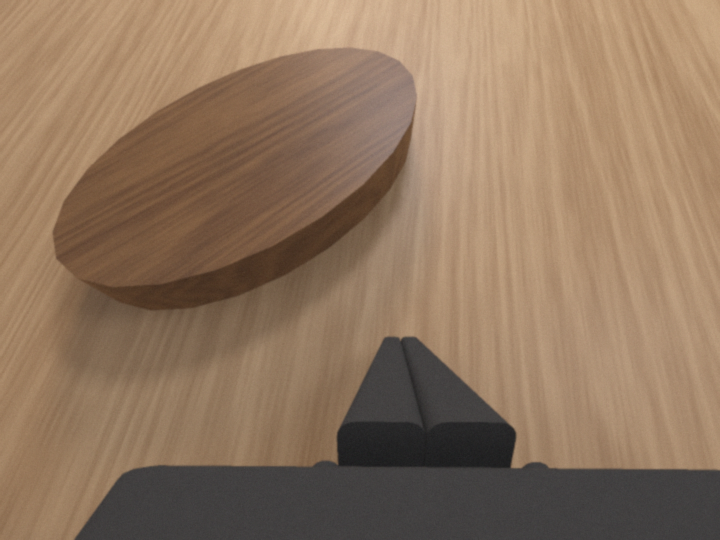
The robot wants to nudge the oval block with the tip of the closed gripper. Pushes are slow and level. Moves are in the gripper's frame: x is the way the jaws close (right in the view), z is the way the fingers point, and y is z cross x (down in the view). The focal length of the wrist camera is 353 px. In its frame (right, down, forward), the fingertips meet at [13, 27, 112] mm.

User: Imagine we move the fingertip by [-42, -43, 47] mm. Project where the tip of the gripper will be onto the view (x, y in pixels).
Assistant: [286, 195]

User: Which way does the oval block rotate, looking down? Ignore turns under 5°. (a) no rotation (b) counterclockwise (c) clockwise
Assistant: a

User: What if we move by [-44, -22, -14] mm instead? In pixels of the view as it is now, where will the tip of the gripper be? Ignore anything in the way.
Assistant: [239, 316]
